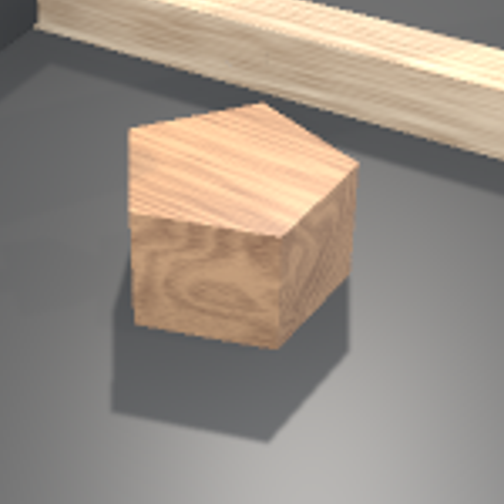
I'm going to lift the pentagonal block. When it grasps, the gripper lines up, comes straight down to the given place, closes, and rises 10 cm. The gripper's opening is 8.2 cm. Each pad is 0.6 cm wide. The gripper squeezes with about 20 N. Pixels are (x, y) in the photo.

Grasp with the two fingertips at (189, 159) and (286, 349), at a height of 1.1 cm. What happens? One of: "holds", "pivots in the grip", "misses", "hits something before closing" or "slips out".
holds
